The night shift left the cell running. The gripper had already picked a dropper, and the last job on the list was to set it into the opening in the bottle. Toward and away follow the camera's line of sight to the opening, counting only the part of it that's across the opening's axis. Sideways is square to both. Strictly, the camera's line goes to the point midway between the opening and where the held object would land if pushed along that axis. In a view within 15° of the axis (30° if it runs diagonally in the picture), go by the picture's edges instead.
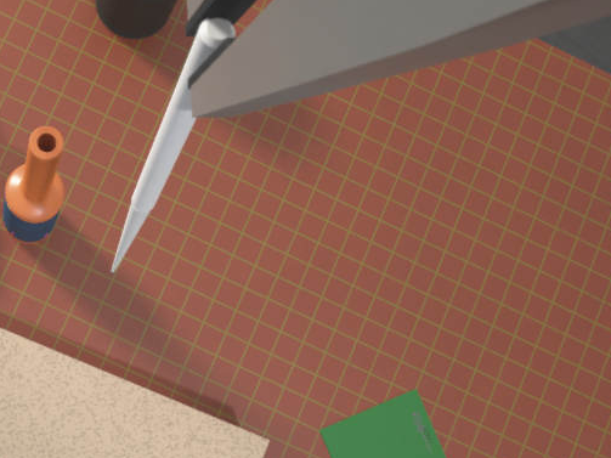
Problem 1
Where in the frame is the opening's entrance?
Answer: (46, 142)

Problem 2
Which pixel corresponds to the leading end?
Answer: (112, 270)

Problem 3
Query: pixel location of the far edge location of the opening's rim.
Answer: (50, 134)

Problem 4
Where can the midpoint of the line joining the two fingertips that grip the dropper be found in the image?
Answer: (204, 58)

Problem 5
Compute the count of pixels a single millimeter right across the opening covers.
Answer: 2.9

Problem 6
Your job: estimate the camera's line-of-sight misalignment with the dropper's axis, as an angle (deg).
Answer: 21°

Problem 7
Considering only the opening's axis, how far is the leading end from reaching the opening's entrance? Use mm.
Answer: 14.1 mm

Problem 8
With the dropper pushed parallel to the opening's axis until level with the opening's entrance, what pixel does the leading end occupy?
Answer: (105, 278)

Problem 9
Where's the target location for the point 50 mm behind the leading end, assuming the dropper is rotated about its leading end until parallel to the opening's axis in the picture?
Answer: (146, 234)

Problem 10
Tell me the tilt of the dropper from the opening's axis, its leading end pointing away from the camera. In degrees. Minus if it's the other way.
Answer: -7

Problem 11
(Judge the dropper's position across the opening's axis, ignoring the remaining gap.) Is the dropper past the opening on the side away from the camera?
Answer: No

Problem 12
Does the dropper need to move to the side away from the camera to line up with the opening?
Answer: Yes

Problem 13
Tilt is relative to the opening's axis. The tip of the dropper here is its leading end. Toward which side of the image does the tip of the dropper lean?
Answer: Right

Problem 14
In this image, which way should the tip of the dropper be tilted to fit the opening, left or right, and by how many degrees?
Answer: Left, 5 degrees

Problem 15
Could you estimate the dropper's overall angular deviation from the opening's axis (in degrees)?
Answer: 9°
